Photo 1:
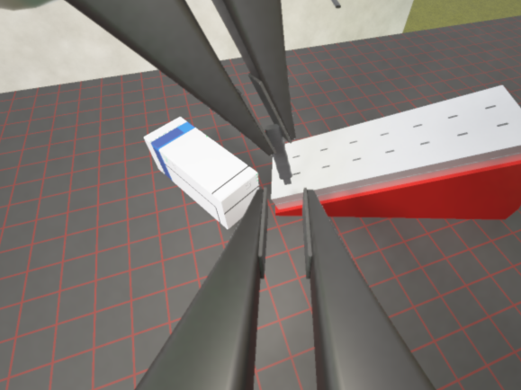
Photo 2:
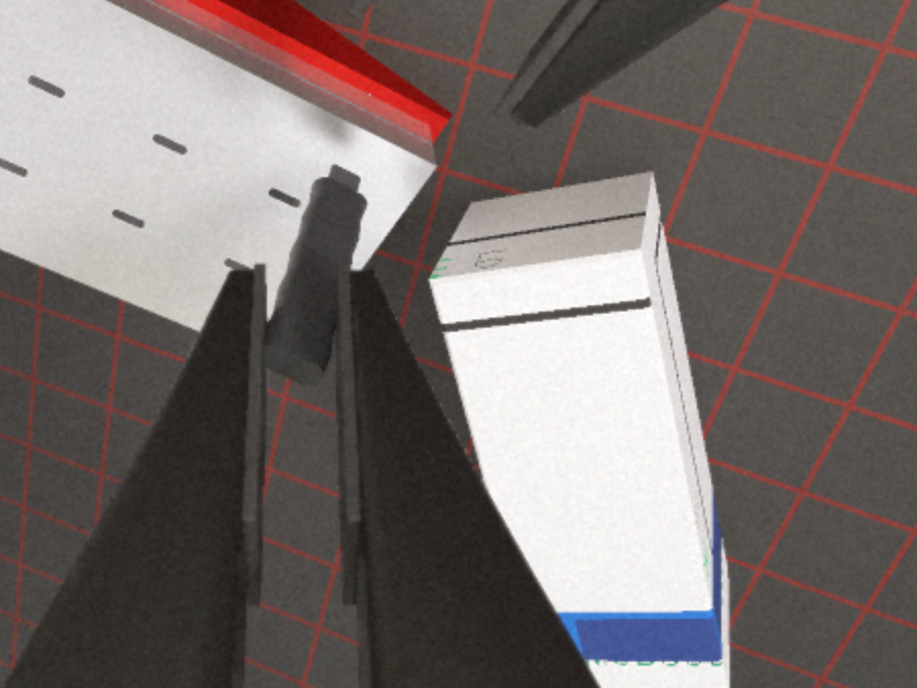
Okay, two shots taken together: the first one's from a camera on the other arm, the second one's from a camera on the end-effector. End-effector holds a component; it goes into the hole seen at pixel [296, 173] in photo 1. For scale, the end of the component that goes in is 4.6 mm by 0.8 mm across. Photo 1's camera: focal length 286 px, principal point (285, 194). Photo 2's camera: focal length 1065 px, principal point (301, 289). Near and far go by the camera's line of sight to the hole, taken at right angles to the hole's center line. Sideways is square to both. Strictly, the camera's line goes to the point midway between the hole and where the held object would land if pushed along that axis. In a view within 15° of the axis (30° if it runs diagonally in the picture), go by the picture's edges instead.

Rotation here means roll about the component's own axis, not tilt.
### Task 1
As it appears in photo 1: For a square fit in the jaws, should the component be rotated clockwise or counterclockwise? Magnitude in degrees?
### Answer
25.2 deg counterclockwise
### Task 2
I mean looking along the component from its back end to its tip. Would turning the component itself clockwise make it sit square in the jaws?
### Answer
No
